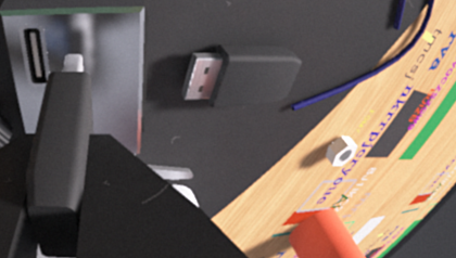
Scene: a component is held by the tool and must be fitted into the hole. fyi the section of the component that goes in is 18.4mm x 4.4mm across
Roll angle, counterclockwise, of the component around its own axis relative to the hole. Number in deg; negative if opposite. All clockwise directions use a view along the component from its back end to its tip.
-1
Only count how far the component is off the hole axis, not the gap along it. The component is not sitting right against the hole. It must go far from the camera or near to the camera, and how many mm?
Near to the camera, by 0.7 mm.
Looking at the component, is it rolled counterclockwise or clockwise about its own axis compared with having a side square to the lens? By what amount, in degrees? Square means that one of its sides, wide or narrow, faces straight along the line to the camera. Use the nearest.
Counterclockwise, 10°
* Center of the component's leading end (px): (75, 82)
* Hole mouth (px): (35, 57)
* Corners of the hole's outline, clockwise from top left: (22, 28), (39, 27), (47, 83), (31, 83)
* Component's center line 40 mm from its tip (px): (59, 205)
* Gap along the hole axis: 6.7 mm
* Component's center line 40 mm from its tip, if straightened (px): (60, 206)
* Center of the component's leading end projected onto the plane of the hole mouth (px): (77, 68)
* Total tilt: 0°
